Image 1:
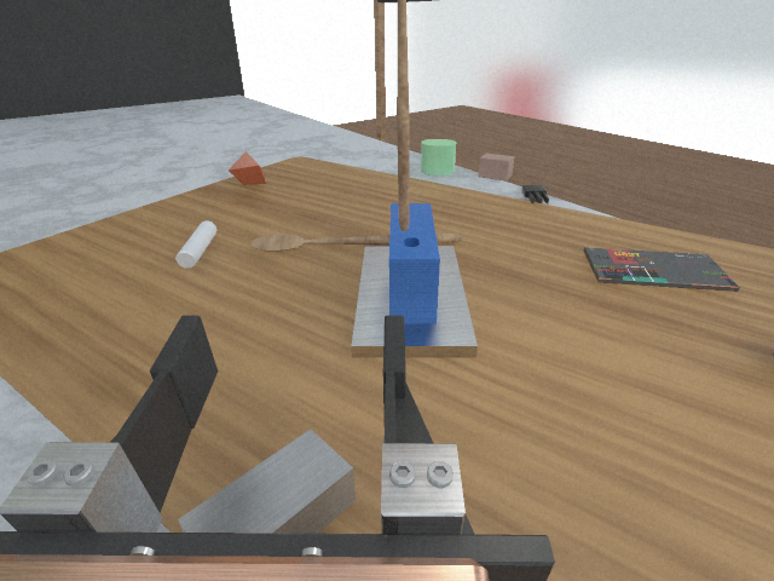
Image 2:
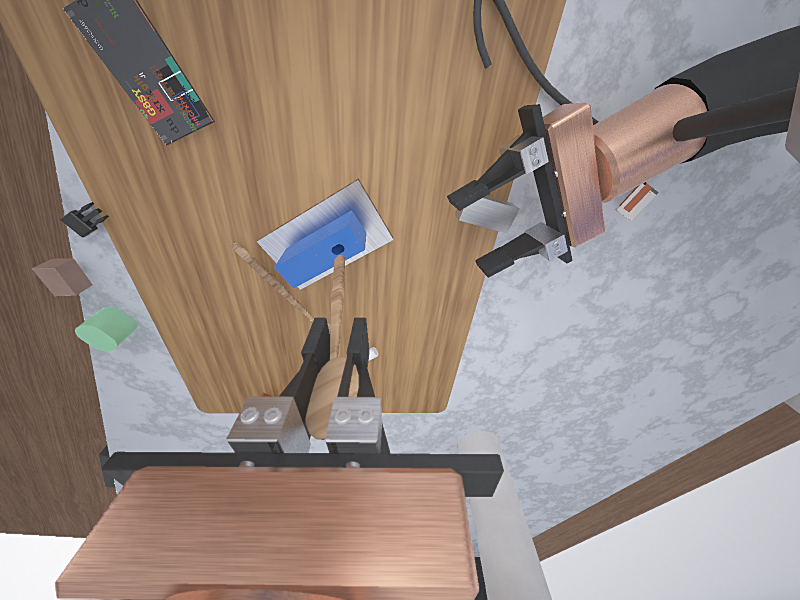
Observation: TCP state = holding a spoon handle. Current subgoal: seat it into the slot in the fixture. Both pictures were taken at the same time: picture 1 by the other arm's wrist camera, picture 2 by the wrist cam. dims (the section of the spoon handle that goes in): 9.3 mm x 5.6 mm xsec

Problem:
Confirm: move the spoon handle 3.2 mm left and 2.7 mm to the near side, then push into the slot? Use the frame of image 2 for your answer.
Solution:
Not yet. Tilt the spoon handle's rear end 4.2° left and 3.2° to the far side, pivoting on its leading end. Then make that move, and slide it straight in.

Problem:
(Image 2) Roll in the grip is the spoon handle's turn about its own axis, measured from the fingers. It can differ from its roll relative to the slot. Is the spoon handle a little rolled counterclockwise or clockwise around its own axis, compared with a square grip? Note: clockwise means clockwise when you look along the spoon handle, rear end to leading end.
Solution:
Counterclockwise
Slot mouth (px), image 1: (411, 242)
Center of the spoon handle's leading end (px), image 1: (404, 229)
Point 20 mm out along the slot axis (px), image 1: (412, 207)
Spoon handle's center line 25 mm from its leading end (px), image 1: (403, 185)
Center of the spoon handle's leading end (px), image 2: (339, 257)
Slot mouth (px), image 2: (337, 249)
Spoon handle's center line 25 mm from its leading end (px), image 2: (339, 270)
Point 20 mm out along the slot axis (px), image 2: (335, 259)
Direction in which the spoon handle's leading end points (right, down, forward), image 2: [-0.15, -0.54, 0.83]
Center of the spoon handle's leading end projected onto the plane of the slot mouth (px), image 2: (340, 253)
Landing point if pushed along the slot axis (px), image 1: (404, 242)
